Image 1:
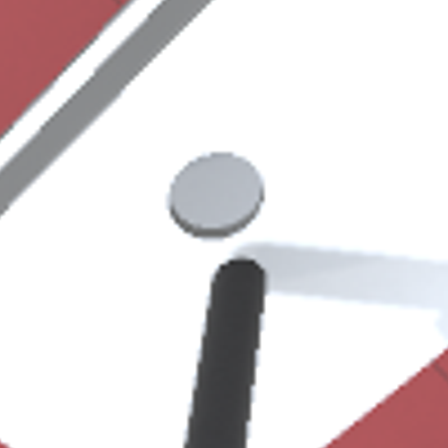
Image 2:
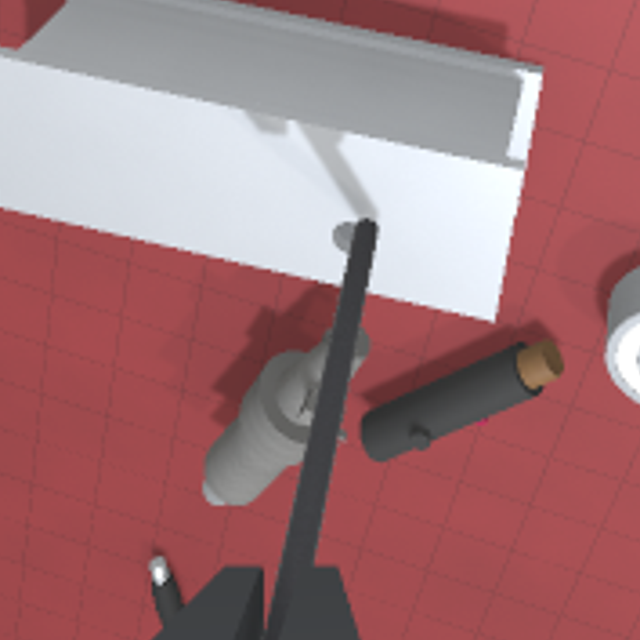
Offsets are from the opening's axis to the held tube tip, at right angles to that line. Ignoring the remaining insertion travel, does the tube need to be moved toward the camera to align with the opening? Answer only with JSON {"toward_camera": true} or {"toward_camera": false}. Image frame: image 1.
{"toward_camera": true}
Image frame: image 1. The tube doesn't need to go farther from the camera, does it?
No, it doesn't.
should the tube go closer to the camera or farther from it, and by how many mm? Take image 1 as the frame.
closer to the camera, 6.7 mm
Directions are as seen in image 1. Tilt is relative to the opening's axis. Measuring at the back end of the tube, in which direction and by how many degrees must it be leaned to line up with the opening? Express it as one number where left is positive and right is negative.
-4°
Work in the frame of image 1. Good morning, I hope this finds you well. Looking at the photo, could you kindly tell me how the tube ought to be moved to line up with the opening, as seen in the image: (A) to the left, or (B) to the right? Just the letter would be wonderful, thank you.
A
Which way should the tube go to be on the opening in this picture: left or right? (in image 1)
left
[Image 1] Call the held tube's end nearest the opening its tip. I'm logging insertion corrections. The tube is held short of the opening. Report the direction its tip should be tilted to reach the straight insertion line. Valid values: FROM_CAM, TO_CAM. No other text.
FROM_CAM
